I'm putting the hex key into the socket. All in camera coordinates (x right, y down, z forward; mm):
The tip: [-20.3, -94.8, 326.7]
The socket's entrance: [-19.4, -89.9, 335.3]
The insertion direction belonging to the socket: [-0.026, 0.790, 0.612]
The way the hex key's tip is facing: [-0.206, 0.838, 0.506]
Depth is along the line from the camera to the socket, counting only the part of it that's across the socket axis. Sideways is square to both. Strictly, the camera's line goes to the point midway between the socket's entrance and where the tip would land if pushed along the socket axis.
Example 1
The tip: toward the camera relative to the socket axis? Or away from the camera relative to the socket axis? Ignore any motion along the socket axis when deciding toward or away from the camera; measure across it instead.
Toward

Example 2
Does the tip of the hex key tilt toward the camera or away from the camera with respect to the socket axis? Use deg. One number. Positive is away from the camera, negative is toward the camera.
-6

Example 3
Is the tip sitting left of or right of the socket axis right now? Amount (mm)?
1.3 mm left

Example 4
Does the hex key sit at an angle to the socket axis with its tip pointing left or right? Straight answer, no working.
Left
